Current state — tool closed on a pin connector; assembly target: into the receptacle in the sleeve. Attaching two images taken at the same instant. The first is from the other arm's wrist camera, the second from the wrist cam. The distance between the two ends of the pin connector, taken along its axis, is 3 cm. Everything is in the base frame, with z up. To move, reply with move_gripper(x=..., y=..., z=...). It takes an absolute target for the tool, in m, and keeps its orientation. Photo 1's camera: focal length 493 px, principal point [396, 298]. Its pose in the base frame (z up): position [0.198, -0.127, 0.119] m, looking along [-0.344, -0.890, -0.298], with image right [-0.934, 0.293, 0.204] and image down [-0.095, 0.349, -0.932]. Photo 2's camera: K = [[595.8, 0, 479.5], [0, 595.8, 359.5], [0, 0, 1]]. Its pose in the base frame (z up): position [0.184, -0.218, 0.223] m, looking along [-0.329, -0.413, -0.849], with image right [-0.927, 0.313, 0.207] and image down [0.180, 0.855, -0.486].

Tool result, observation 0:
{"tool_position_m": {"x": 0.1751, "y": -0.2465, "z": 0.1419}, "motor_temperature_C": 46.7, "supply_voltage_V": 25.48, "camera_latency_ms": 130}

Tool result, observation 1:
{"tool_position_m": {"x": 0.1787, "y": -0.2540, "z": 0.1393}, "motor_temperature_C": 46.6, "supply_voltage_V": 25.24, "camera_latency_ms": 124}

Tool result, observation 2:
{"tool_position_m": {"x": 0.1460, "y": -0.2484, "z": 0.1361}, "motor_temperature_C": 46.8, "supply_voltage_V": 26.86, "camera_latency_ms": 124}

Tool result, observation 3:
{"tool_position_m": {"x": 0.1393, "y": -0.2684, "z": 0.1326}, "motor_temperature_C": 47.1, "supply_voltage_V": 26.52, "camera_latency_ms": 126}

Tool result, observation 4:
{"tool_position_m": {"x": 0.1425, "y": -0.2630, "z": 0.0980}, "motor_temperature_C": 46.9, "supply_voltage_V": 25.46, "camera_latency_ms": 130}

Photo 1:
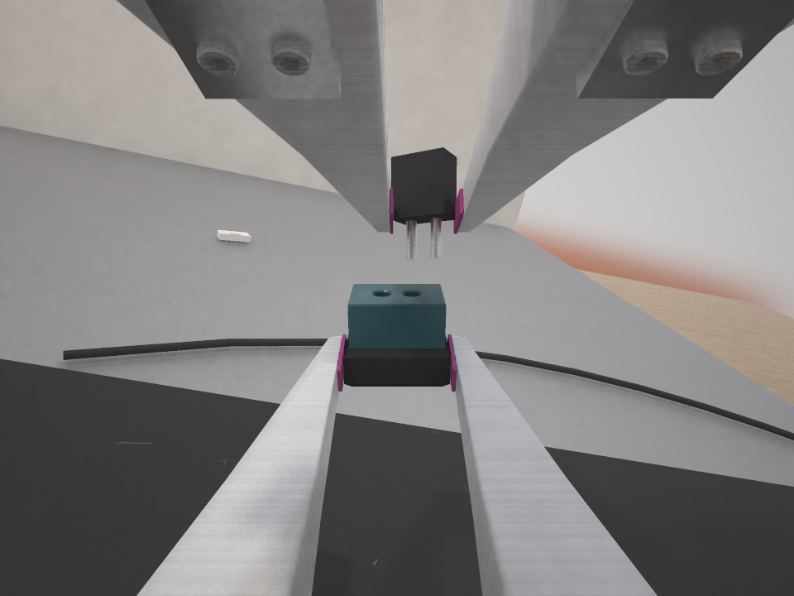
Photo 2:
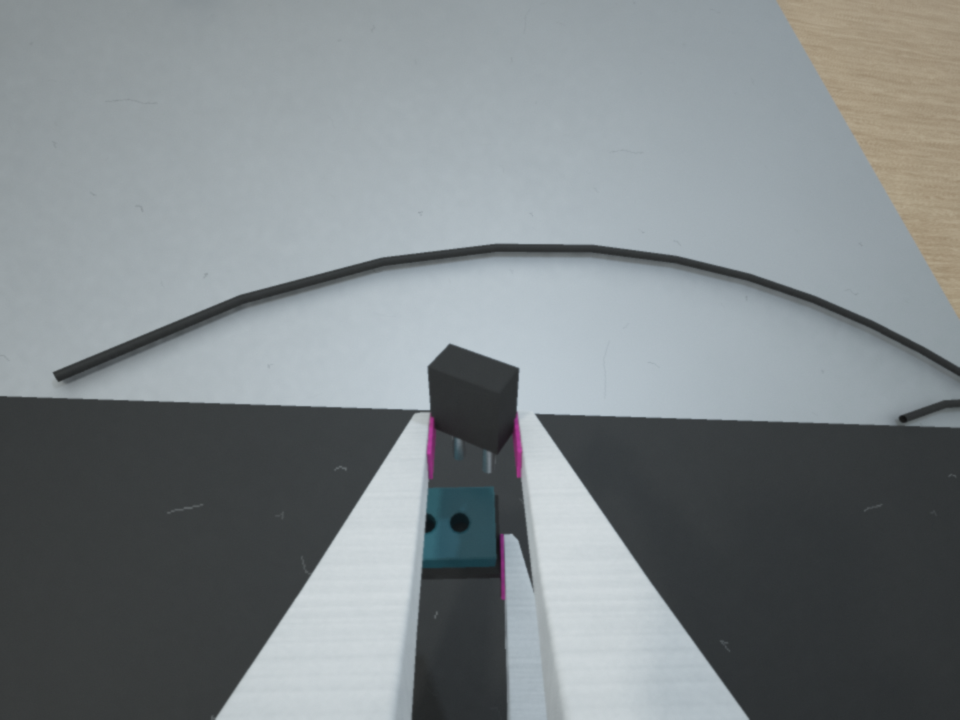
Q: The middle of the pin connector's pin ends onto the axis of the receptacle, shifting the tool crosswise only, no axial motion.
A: move_gripper(x=0.1534, y=-0.2529, z=0.0960)
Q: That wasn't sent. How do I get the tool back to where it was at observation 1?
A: move_gripper(x=0.1787, y=-0.2540, z=0.1393)
